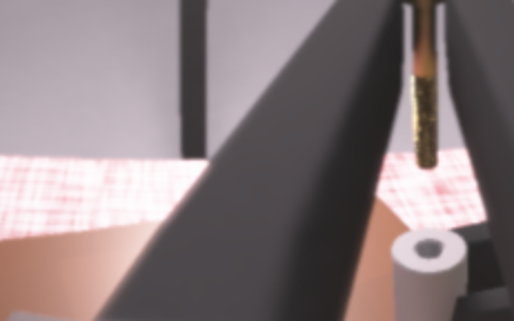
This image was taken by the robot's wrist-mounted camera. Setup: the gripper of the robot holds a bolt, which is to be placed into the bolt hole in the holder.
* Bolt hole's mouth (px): (429, 248)
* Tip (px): (427, 164)
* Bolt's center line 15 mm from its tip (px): (425, 84)
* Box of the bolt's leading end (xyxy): [414, 158, 439, 171]
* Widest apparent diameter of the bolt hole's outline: 27 px
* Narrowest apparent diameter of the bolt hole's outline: 17 px
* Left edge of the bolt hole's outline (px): (416, 248)
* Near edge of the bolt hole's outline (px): (429, 257)
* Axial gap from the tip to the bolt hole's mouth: 22.0 mm
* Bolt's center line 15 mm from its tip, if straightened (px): (425, 84)
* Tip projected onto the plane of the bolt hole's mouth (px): (428, 264)

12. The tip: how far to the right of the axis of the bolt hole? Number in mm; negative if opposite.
-0.2

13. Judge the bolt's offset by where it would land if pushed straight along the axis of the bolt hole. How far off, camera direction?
4.6 mm too close to the camera.

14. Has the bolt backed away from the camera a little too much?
No
